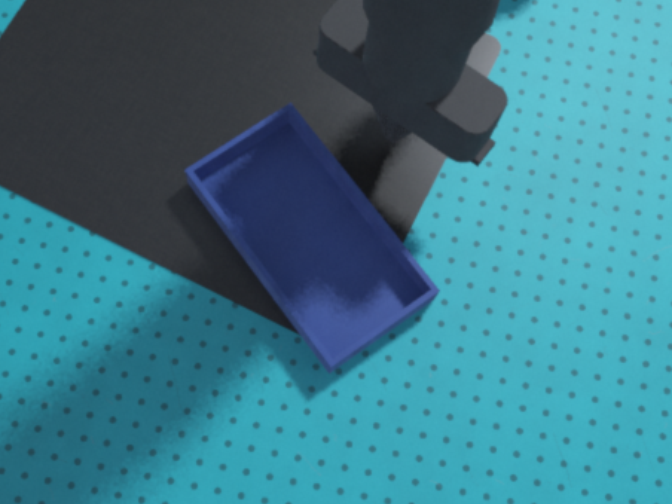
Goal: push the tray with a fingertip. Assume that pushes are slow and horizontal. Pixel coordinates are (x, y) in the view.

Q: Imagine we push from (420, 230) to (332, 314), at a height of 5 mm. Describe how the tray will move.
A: It slides, and turns clockwise by about 40° (seen from above).
